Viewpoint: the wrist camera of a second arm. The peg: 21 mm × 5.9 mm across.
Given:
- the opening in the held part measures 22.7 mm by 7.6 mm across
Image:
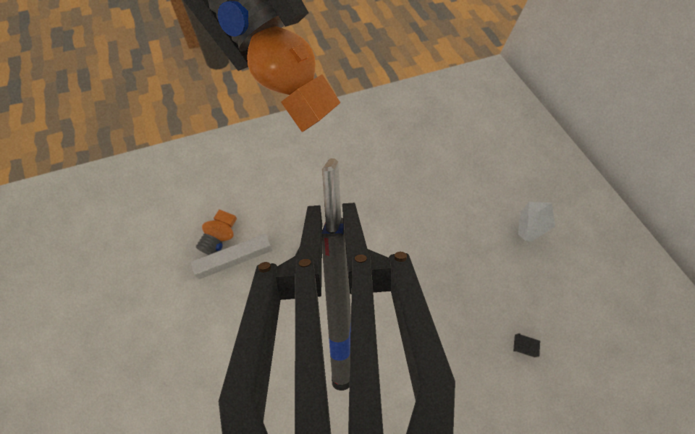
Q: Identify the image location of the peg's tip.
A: [330, 162]

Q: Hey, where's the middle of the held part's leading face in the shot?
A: [322, 117]

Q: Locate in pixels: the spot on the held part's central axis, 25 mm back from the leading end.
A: [288, 66]

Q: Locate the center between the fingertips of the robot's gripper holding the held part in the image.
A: [271, 43]

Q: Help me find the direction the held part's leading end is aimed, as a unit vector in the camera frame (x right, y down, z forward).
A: [0.55, 0.77, 0.31]

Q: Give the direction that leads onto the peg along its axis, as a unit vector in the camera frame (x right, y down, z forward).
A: [0.04, 0.93, 0.37]

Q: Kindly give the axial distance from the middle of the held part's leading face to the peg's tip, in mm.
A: 21.0 mm

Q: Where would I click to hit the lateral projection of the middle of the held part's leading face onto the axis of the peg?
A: [327, 116]

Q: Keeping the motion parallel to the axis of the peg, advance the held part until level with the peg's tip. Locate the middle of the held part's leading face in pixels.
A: [325, 163]

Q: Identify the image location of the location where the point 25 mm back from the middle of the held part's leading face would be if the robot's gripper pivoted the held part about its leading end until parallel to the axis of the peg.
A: [318, 55]

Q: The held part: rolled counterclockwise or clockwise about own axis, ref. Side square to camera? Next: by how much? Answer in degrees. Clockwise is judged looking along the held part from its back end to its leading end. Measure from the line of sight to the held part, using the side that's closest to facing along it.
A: Clockwise, 30°

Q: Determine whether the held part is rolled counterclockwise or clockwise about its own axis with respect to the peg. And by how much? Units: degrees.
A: Clockwise, 19°

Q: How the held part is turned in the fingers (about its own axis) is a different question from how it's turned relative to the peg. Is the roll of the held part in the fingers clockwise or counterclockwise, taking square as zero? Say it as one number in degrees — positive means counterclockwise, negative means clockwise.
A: 0

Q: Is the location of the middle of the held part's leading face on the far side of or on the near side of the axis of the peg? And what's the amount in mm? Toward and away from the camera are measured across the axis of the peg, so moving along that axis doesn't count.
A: Near side, 1.1 mm

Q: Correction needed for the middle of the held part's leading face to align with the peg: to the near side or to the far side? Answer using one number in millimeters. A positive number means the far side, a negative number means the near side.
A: 1.1
